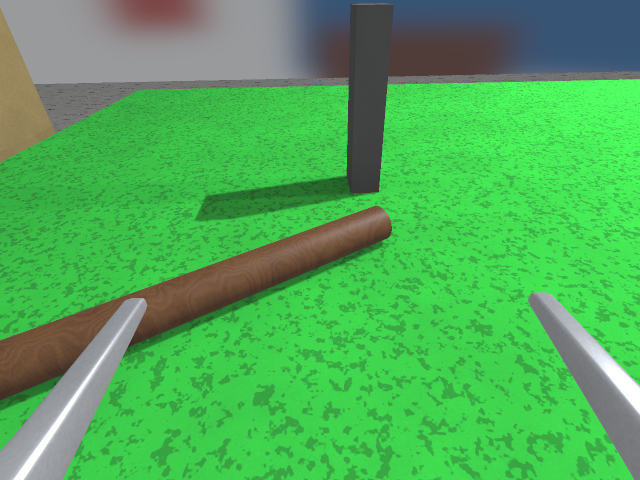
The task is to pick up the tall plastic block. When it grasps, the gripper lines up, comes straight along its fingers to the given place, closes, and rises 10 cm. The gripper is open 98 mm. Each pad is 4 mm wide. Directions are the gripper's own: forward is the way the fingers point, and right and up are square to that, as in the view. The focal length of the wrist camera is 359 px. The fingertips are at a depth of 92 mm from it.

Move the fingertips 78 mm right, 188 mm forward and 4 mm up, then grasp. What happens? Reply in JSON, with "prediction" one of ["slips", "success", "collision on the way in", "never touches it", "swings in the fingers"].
{"prediction": "collision on the way in"}
